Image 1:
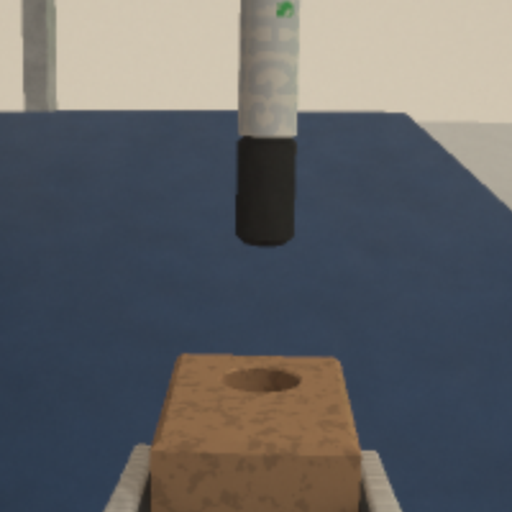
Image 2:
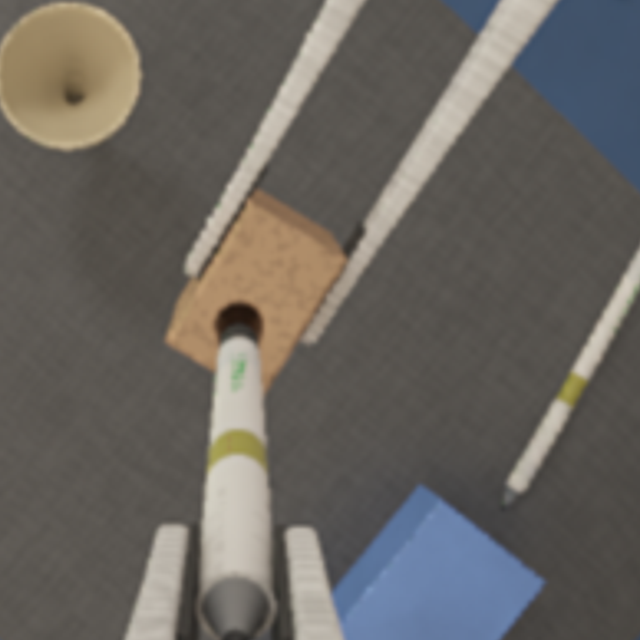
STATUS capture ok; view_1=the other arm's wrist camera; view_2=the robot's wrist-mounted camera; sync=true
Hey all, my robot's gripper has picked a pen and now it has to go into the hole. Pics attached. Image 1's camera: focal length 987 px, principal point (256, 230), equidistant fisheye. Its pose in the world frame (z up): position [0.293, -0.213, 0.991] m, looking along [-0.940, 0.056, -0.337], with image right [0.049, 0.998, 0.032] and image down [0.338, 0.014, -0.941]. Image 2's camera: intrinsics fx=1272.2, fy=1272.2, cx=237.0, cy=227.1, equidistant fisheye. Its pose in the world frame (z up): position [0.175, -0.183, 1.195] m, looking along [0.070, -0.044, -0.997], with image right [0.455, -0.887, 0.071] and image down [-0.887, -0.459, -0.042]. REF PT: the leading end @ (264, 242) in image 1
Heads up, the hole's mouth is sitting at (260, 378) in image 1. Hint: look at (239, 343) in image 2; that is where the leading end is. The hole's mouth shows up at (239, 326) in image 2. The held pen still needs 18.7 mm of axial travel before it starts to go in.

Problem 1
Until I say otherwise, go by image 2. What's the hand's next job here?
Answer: It's lined up and straight, so push it straight in.
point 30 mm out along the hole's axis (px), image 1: (266, 156)
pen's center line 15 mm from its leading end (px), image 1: (267, 127)
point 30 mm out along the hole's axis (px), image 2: (239, 355)
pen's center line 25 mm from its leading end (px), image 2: (238, 370)
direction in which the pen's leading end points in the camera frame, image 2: [0.00, -0.10, 0.99]
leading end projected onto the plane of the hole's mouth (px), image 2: (239, 326)
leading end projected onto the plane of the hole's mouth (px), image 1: (260, 378)
